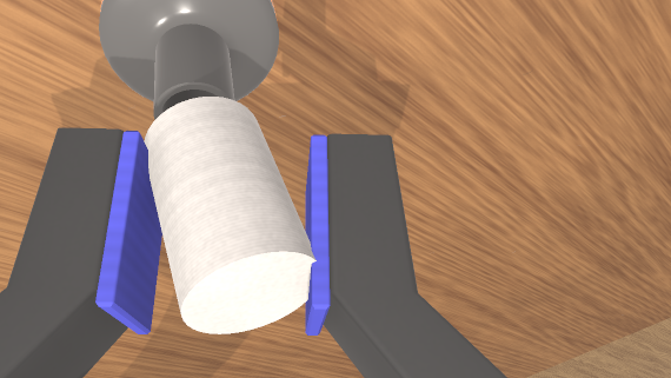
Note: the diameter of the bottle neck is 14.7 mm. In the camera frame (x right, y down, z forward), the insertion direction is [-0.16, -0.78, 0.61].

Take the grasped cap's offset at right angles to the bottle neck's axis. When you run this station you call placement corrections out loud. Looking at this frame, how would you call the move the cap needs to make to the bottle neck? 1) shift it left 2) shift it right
1
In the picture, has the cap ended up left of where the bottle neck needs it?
No
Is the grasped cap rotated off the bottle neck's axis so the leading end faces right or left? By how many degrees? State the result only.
left, 11 deg
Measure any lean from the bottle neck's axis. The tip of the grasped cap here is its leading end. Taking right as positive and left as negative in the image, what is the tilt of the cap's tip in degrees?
-11°
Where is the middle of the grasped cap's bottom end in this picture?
(203, 142)
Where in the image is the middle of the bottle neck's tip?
(195, 116)
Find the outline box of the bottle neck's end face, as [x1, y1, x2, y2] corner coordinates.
[153, 83, 236, 145]
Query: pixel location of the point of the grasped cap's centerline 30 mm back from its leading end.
(251, 286)
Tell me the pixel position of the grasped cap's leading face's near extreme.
(201, 95)
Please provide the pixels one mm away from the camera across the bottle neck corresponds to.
4.2
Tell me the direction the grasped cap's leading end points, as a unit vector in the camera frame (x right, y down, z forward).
[-0.33, -0.75, 0.57]
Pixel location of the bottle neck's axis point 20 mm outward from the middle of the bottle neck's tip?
(199, 200)
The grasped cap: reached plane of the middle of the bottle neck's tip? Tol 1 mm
no
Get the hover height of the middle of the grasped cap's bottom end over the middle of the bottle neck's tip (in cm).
0.71 cm
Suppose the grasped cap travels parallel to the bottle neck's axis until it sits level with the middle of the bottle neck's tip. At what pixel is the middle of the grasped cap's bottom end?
(201, 115)
